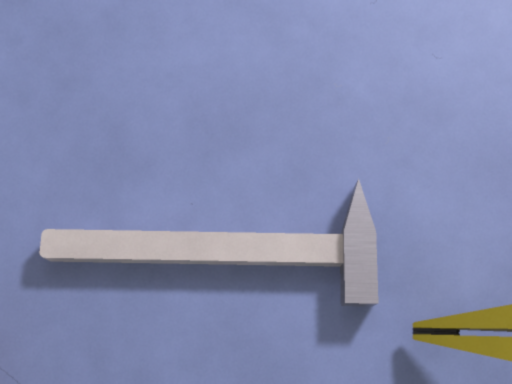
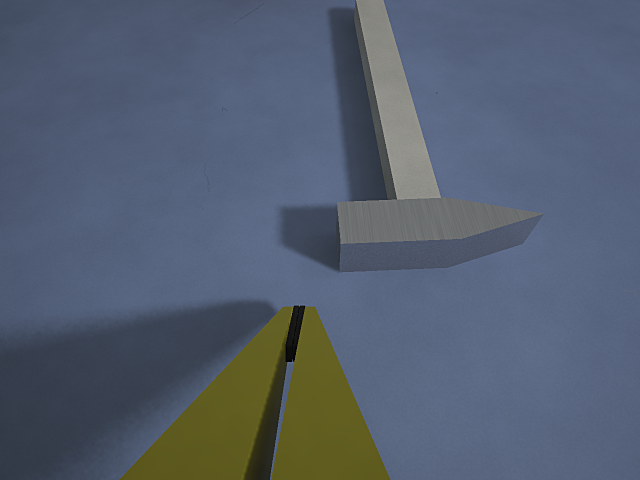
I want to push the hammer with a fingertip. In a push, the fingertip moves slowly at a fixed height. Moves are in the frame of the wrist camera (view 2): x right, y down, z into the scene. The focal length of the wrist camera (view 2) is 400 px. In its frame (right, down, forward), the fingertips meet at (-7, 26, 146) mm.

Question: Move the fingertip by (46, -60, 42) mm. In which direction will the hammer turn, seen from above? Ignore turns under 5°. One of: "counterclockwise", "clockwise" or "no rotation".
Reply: clockwise
